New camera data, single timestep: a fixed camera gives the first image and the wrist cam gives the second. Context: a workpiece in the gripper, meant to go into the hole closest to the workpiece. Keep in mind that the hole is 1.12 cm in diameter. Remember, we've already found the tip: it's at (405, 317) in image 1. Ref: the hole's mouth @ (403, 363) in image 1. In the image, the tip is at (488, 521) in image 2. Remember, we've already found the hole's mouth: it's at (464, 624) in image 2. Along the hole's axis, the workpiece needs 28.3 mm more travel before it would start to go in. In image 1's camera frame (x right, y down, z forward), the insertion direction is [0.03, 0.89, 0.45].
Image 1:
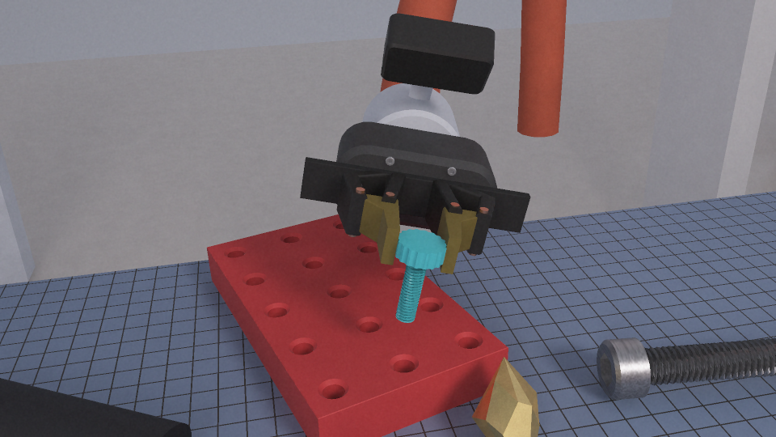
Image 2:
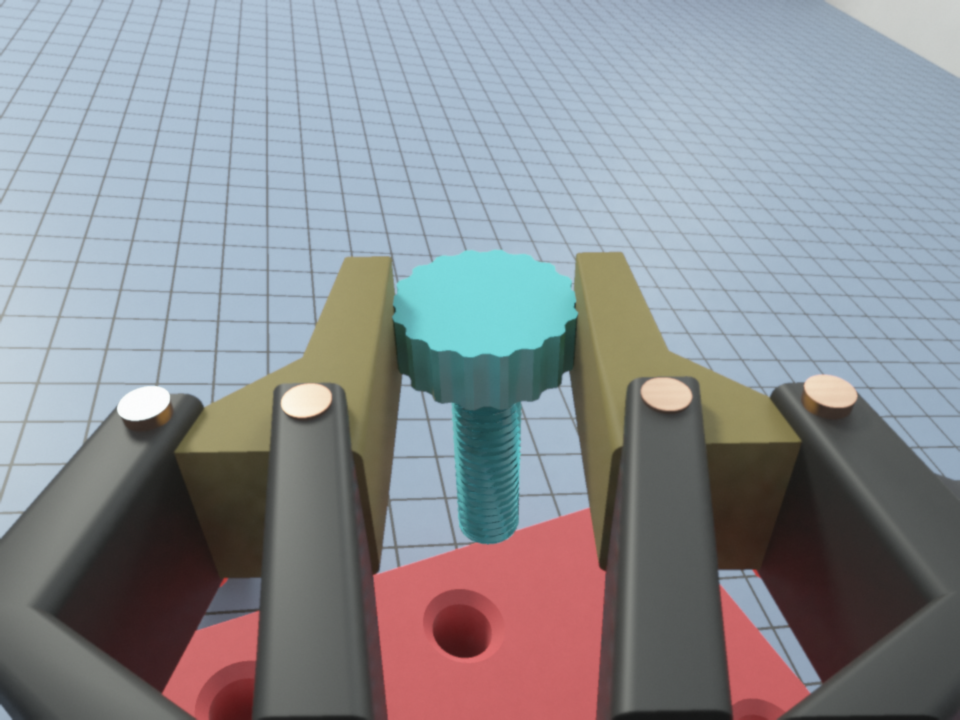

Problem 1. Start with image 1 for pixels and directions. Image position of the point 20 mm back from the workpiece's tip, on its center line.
(412, 283)

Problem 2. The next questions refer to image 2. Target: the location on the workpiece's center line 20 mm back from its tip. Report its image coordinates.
(487, 431)

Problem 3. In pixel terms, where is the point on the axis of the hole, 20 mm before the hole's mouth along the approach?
(484, 556)

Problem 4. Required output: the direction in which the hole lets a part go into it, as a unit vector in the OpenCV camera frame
[-0.18, 0.77, 0.61]

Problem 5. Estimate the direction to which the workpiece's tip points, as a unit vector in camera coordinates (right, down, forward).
[0.02, 0.78, 0.63]

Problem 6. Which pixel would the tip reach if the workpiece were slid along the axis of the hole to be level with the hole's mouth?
(459, 622)

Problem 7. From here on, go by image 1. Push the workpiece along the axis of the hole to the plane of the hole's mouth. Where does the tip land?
(405, 363)

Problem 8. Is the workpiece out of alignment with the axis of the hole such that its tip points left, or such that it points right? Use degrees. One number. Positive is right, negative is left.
-12

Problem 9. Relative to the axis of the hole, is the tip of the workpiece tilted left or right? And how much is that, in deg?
12 deg left

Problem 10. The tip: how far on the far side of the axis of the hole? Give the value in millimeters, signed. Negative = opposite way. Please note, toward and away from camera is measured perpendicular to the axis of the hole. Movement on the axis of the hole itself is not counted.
-0.3

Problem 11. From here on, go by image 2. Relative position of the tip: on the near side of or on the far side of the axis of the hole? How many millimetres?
0.0 mm

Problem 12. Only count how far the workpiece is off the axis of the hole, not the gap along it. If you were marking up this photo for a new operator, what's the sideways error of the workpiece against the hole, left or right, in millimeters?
Left, 1.0 mm

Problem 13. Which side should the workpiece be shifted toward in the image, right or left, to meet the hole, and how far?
Right, 1.0 mm
